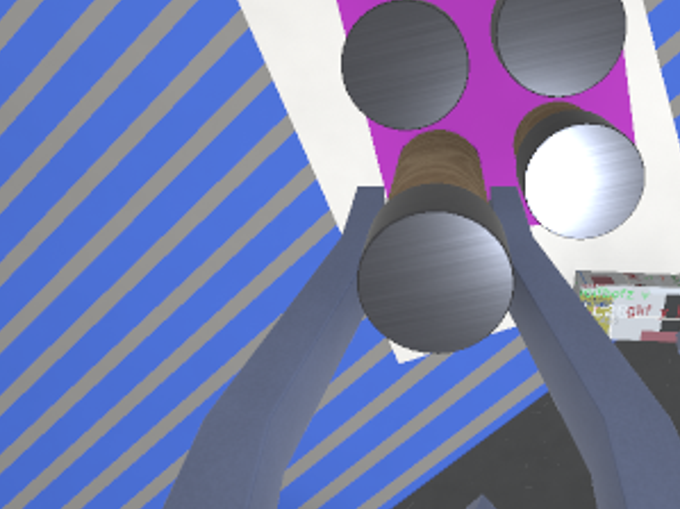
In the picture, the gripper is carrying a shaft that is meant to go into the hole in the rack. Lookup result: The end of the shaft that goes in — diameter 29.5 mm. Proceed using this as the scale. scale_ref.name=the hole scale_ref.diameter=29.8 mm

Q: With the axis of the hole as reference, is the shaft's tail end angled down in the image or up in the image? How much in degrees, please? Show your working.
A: Tip at (439, 169)
50 mm back along its center line: (437, 214)
If it were straight, that would be at (438, 215)
The difference has a component of 0.4 px up in the image
At about 3.34 px/mm, that's 0.4 / 3.34 = 0.1 mm
Its tail end leans asin(0.1 / 50) = 0° that way
=> 0 deg
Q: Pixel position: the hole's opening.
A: (439, 168)
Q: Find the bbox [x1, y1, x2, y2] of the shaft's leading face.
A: [403, 134, 474, 203]
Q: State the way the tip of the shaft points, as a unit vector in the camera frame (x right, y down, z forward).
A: [0.01, -0.33, 0.94]
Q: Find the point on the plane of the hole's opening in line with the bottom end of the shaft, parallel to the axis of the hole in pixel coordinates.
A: (439, 168)
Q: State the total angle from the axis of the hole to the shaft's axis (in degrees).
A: 0 deg
